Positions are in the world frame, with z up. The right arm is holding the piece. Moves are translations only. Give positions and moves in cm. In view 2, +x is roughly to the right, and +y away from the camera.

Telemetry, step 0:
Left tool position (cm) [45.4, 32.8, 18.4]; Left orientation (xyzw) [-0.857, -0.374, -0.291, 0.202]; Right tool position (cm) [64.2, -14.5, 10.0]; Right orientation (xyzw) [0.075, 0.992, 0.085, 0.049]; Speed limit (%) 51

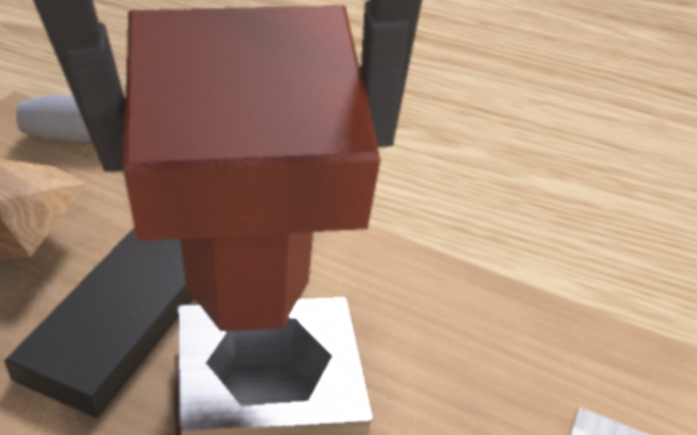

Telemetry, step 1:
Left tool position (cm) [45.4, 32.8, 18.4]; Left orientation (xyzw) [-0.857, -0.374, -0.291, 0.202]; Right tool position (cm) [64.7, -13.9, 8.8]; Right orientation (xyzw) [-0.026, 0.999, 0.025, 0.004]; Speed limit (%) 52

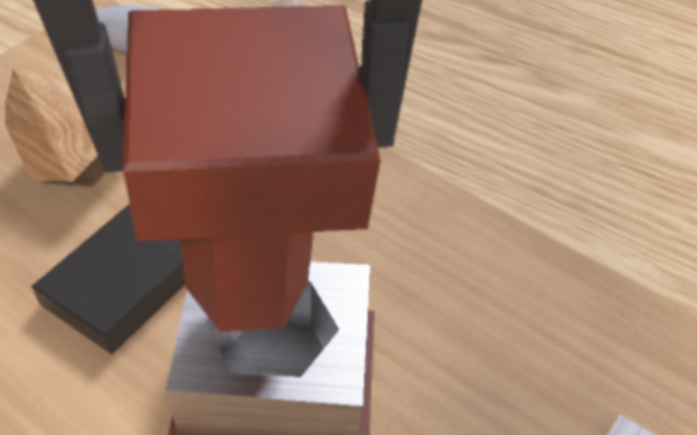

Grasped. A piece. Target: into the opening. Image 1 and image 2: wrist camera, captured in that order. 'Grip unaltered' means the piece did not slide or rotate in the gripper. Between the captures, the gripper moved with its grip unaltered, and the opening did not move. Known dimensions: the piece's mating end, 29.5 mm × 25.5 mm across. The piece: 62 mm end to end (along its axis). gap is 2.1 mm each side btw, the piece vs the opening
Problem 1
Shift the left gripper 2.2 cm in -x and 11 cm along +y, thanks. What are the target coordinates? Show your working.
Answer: Now at [45.4, 32.8, 18.4]
Move by [-2.2, 11.0, 0.0]
x: 45.4 - 2.2 = 43.2
y: 32.8 + 11.0 = 43.8
z: 18.4 + 0.0 = 18.4
So: [43.2, 43.8, 18.4]
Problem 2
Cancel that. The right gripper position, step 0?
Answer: [64.2, -14.5, 10.0]
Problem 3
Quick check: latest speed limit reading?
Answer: 52%
